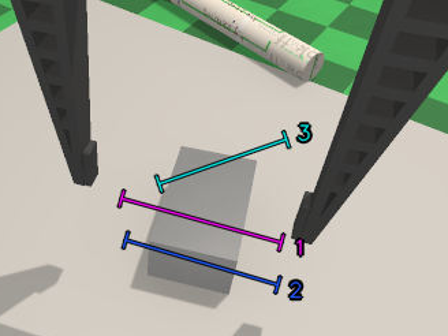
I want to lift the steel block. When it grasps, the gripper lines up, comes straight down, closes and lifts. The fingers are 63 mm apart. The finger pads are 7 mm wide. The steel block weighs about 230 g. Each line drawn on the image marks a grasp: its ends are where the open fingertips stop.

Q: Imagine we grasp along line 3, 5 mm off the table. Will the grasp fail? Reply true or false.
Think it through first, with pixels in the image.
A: Open fingertips: (159, 183) and (286, 139)
Way in: clear.
The fingers overlap it by 15 mm from their tips.
They only catch its edge, so the first finger pushes it aside.
Answer: true
